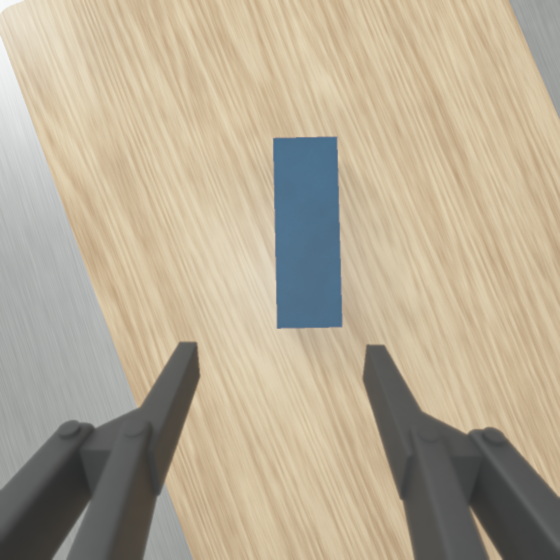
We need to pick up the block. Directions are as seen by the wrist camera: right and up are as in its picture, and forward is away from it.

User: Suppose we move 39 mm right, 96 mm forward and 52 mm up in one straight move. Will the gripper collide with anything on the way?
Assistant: No.

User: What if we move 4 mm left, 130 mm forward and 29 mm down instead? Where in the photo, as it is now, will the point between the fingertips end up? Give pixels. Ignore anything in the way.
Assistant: [274, 360]

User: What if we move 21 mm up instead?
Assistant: [281, 299]

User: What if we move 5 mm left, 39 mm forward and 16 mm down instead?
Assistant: [270, 378]

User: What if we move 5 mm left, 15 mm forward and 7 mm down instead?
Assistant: [268, 369]

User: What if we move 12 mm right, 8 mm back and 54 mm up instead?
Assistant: [317, 198]

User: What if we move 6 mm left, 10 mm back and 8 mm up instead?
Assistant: [262, 344]

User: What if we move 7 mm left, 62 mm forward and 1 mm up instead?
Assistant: [268, 333]

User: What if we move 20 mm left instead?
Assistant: [224, 361]
